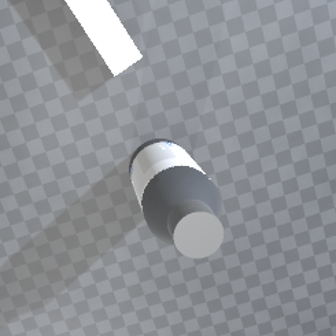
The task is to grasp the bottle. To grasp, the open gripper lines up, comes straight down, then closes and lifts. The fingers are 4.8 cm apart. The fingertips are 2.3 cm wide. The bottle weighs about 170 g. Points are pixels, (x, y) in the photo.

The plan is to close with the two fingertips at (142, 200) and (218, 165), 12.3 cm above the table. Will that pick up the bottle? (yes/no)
no
